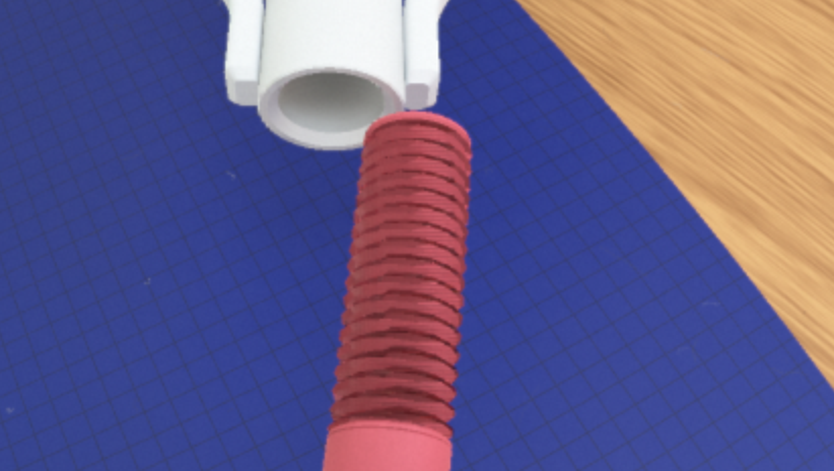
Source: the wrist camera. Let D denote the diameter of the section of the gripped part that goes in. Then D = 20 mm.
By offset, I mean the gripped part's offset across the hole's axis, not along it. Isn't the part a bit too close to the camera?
Yes

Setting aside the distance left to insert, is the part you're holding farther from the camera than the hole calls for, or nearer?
Nearer

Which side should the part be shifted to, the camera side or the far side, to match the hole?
The far side, 6.2 mm.

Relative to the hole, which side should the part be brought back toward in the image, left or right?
Left

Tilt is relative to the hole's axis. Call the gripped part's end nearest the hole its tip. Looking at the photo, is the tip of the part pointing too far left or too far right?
It's pointing too far right.

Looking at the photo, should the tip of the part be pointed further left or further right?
It should be pointed further left.
